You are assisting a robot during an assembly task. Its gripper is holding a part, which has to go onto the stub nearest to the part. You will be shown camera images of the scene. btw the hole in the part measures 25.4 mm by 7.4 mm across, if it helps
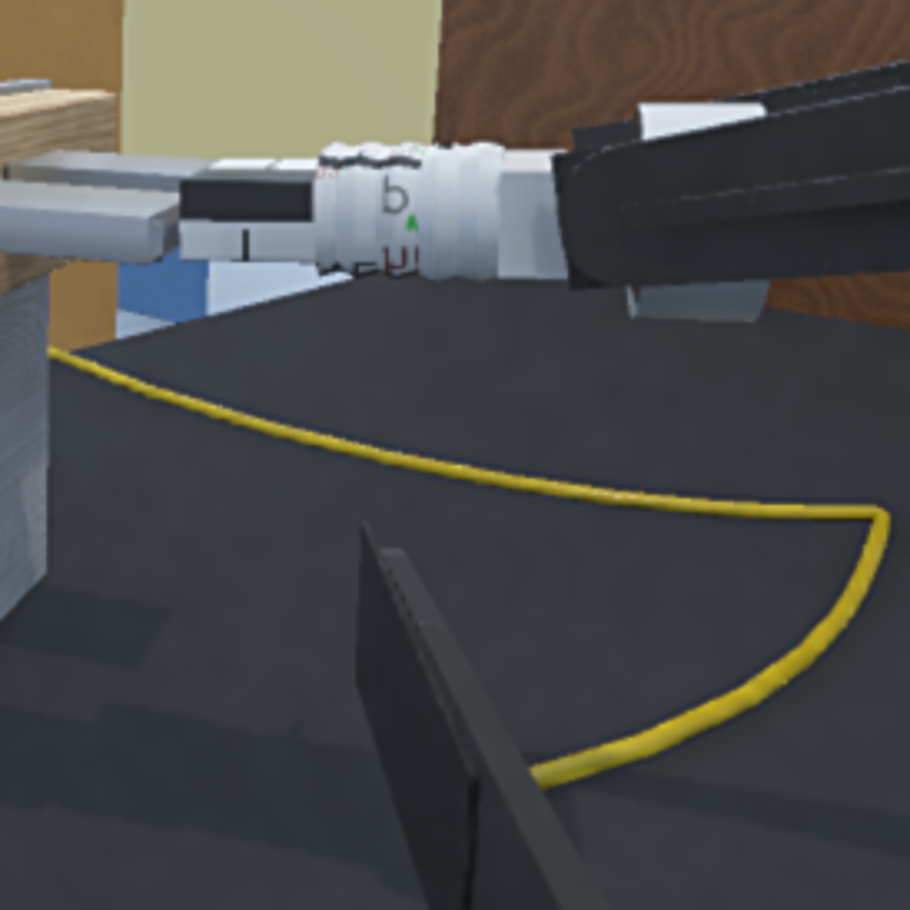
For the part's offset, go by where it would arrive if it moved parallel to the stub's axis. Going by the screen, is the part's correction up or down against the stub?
The correction is down on the screen.

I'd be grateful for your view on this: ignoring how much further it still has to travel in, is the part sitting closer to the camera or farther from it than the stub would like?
farther

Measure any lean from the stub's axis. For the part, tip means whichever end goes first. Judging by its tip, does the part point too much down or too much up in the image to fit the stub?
down
